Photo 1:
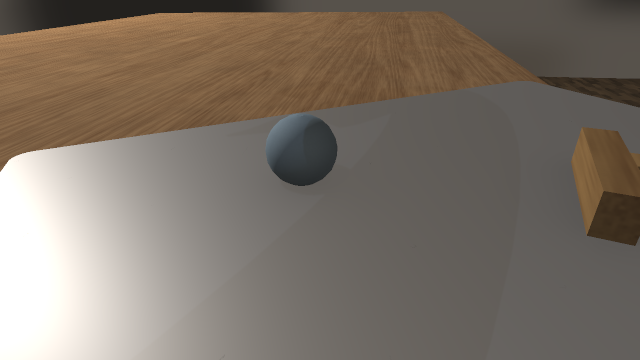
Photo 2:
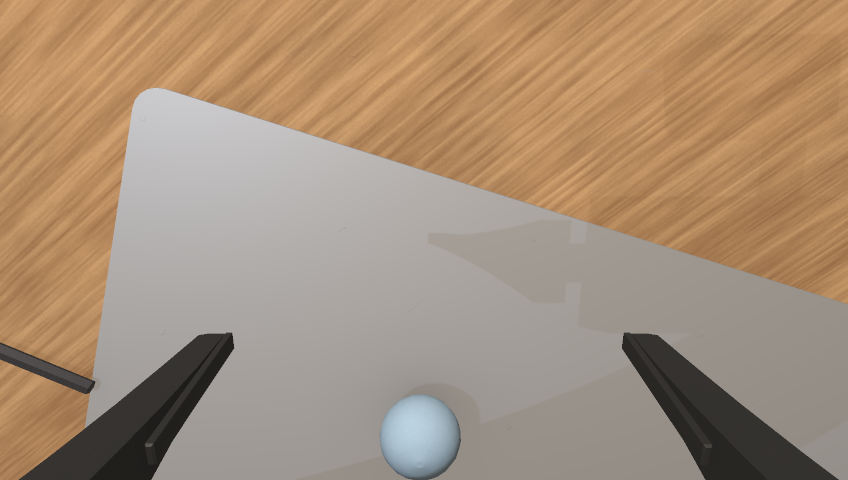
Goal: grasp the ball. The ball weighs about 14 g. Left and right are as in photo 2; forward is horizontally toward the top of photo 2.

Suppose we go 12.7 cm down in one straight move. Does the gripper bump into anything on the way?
Yes
